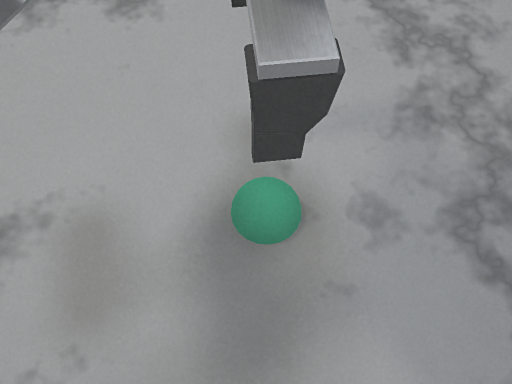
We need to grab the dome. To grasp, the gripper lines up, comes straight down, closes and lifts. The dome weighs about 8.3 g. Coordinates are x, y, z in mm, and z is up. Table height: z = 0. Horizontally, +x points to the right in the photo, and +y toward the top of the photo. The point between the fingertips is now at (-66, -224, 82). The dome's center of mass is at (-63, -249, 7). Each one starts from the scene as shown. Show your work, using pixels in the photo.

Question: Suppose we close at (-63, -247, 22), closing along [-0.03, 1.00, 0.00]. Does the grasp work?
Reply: Open fingertips: (265, 125) and (271, 264)
Their height above the table: 22 mm
Way in: clear.
Between the pads: nothing. They close 3 mm short of it.
Answer: No

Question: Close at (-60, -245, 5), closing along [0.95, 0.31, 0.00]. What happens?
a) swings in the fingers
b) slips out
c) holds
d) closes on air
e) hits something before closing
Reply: Open fingertips: (199, 222) and (341, 181)
Their height above the table: 5 mm
Way in: clear.
The fingers overlap it by 14 mm from their tips.
Width at the pads: 36 mm
Once gripped, the pads press on it about 15° from head-on.
Weight: about 8.3 g
Center of mass: (266, 205), 2 mm horizontally from the middle of where it's gripped
The pads can hold that.
Answer: c
